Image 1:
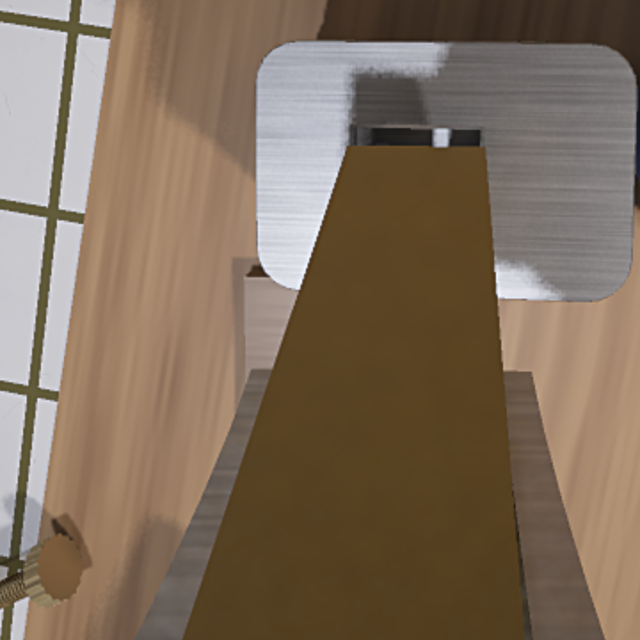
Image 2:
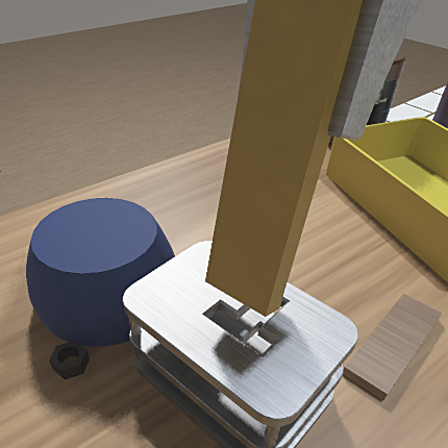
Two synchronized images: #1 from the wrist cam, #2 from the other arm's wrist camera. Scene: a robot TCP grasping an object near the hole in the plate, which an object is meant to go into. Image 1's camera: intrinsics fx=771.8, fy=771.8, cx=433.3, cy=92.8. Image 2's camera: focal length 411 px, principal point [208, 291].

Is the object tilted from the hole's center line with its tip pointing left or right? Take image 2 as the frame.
Left
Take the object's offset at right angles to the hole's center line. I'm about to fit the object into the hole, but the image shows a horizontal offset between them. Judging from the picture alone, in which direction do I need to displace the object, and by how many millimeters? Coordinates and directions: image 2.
Right, 1.2 mm.
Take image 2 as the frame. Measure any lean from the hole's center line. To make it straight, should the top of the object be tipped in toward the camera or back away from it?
It should be tipped 16 degrees in toward the camera.
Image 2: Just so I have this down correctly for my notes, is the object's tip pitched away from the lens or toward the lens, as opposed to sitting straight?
Toward
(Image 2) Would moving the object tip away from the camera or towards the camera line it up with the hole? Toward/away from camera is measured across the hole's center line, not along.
Towards
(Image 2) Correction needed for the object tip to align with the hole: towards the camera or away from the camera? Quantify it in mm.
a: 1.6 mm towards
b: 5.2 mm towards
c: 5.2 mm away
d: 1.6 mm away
a
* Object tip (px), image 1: [417, 207]
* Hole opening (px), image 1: [415, 192]
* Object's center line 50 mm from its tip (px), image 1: [401, 360]
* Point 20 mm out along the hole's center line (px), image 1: [404, 210]
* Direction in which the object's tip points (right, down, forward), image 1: [0.03, -0.34, 0.94]
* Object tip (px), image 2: [256, 287]
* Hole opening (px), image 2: [255, 312]
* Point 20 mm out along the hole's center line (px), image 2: [260, 278]
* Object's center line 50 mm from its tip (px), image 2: [288, 161]
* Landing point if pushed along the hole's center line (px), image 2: [253, 309]
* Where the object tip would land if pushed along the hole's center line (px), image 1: [423, 195]
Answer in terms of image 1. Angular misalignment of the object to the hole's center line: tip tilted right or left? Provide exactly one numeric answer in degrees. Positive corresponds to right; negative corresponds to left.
-3
